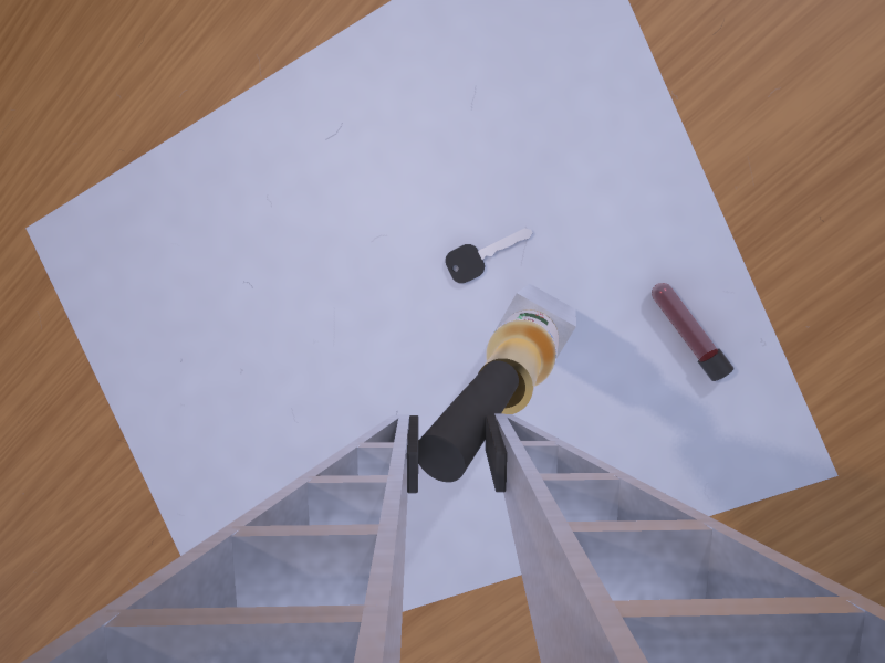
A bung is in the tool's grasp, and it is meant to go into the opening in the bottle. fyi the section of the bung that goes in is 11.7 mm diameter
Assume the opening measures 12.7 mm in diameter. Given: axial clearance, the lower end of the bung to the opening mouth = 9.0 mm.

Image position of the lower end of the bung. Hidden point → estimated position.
(500, 377)

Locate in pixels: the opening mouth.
(503, 387)

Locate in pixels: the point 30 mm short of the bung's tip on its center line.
(455, 437)

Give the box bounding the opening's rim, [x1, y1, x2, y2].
[482, 365, 525, 408]

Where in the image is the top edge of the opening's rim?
(504, 365)

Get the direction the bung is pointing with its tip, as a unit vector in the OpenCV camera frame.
[0.43, -0.40, 0.81]

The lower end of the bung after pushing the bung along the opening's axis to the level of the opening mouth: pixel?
(504, 370)

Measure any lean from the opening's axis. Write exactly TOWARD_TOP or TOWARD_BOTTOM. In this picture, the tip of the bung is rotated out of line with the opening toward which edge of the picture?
TOWARD_TOP

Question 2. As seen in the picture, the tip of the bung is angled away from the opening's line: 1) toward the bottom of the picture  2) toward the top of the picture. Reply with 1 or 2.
2

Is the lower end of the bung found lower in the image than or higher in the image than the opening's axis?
Higher

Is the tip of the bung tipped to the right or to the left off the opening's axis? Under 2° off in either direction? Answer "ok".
Right

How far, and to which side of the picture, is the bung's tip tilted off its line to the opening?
14° to the right
